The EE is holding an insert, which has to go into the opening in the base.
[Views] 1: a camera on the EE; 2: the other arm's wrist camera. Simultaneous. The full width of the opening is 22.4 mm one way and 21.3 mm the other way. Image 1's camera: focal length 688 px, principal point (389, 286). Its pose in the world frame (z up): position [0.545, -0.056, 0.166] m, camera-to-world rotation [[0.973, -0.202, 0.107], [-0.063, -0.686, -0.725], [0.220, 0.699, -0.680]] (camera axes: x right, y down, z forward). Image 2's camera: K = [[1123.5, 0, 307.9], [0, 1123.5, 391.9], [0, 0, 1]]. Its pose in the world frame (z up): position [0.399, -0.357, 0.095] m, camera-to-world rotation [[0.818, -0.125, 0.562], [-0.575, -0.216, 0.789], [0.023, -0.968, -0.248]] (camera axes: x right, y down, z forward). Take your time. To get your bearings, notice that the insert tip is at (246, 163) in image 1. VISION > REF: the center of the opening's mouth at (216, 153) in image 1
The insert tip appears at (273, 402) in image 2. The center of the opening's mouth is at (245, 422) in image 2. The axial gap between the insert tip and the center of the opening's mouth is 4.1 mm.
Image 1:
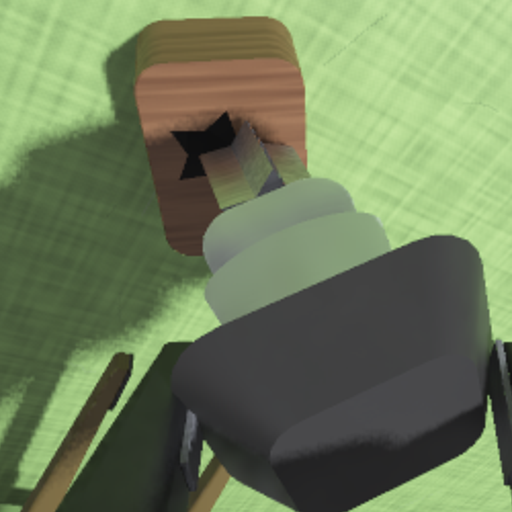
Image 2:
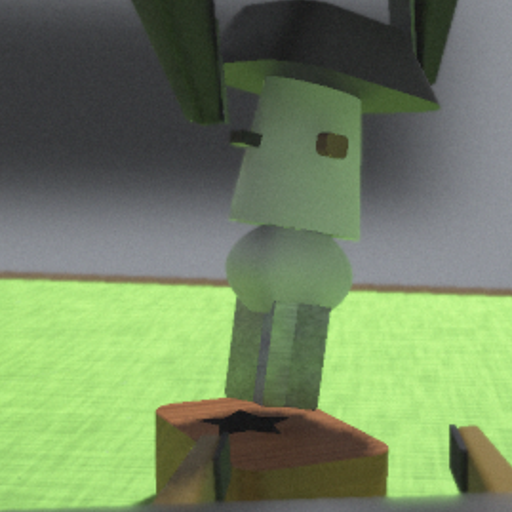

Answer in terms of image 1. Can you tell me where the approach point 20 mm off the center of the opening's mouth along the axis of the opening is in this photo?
(220, 205)

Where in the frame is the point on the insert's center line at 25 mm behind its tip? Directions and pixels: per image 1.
(275, 220)

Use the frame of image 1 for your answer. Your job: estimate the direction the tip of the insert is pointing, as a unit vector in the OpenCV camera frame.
[-0.39, -0.61, 0.69]

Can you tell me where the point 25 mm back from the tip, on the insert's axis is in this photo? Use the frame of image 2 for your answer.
(287, 294)

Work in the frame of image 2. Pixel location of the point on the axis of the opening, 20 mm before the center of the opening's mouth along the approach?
(246, 336)

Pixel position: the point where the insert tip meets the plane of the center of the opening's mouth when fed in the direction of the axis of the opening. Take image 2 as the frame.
(273, 420)

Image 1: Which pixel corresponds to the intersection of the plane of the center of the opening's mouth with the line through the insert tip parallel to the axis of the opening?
(245, 153)

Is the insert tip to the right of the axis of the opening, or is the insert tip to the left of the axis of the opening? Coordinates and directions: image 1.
right

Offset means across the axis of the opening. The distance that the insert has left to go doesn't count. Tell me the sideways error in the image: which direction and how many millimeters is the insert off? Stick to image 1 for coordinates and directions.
Right, 6.8 mm

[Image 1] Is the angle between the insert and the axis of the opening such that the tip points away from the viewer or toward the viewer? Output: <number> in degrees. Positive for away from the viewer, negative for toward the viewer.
+5

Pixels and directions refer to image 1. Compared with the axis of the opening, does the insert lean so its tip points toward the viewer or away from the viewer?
away

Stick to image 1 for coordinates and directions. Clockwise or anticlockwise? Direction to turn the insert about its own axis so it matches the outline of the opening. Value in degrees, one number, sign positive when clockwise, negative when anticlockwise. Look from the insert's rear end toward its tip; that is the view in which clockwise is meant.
+14

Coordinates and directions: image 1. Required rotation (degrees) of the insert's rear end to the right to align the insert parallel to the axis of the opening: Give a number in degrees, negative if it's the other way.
-10

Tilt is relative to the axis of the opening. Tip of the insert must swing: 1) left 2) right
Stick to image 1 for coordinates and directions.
2

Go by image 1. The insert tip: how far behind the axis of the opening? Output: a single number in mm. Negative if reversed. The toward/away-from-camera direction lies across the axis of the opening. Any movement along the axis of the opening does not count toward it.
+0.5

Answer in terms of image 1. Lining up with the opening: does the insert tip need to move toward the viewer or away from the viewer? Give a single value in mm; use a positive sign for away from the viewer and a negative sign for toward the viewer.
-0.5
